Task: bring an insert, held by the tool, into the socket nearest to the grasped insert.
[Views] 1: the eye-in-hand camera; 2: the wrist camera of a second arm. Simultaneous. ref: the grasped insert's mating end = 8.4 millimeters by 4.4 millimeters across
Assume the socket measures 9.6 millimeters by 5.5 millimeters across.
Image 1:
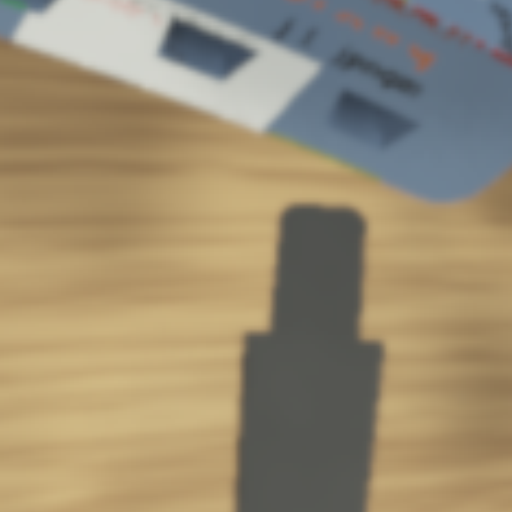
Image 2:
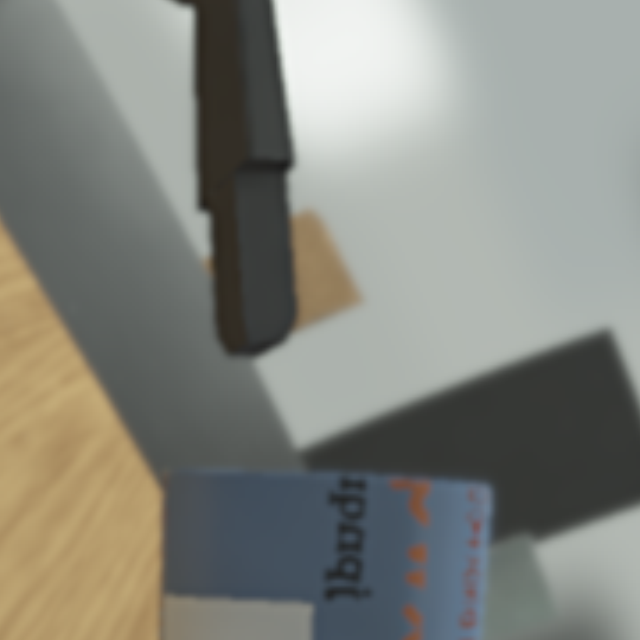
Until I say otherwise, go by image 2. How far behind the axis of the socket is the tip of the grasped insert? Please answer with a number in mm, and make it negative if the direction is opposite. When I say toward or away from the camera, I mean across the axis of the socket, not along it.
4.2

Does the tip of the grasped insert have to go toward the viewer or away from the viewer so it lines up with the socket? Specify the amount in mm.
4.2 mm toward

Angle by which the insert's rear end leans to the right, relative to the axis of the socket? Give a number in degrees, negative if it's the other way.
-6

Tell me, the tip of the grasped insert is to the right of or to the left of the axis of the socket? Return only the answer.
Left

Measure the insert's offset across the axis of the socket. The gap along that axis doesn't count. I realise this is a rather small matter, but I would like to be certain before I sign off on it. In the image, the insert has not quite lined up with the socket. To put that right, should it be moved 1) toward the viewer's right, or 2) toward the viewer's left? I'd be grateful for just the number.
1

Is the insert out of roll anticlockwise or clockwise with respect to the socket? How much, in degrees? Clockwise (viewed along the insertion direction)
33° anticlockwise

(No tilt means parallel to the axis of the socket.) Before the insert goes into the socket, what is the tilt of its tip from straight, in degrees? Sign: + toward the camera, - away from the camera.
+4°

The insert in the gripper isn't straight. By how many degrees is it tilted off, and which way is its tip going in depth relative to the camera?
4°, tip toward the camera
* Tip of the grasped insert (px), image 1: (323, 214)
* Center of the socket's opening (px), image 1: (368, 122)
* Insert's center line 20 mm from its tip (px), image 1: (310, 392)
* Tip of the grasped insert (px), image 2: (255, 350)
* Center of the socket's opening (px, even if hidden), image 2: (288, 480)
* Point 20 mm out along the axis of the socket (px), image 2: (299, 243)
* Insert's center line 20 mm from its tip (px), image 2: (240, 142)
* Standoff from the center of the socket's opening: 11.4 mm
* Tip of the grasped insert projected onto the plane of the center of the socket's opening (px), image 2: (250, 481)
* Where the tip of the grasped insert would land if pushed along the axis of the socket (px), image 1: (317, 130)
